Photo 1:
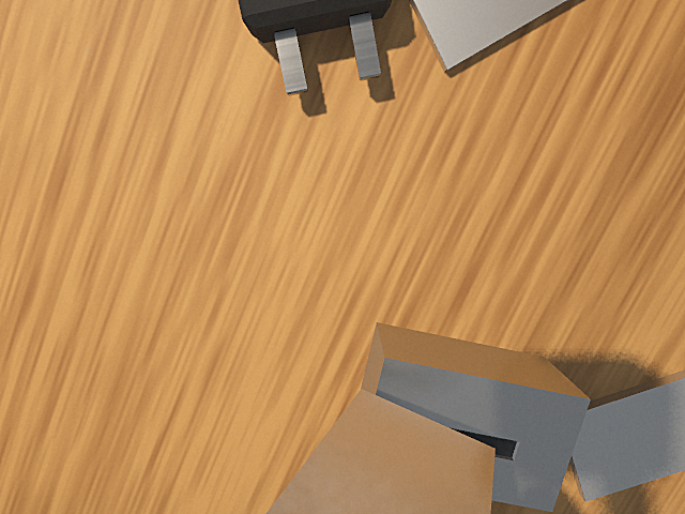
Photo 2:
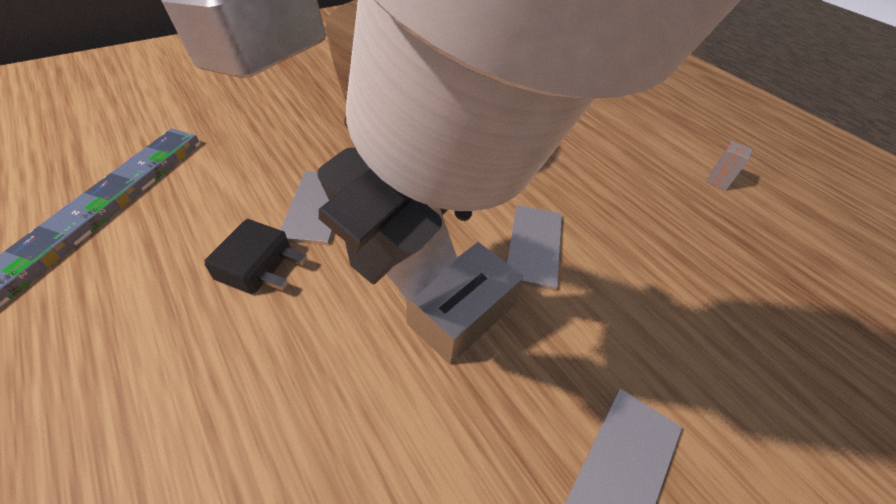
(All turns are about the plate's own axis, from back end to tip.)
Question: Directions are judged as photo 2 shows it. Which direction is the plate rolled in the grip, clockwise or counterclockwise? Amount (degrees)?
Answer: Clockwise, 13°
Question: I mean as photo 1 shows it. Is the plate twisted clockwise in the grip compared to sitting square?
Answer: Yes
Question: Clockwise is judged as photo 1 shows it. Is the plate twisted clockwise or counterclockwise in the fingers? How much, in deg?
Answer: Clockwise, 13°
